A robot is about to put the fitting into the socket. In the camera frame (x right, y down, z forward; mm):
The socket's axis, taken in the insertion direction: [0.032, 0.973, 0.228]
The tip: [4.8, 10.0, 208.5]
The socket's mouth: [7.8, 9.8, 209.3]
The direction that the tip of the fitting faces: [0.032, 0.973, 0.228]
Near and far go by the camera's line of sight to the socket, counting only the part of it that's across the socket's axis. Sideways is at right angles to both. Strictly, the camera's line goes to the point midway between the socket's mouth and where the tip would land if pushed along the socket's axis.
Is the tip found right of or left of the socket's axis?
Left
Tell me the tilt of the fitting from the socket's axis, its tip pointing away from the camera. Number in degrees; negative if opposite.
0
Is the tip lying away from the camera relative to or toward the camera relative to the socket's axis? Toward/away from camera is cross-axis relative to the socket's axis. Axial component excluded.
Toward
